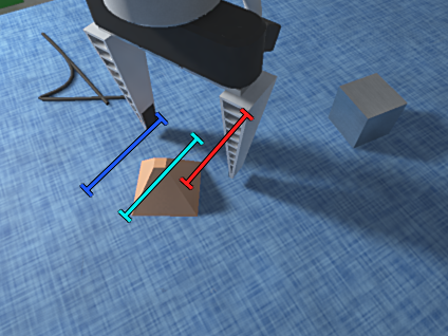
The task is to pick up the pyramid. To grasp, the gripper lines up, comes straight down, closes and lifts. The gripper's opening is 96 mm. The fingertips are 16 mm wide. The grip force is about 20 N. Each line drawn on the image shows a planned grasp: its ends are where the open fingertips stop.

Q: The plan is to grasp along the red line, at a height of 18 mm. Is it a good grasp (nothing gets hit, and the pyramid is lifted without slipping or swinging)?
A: No.
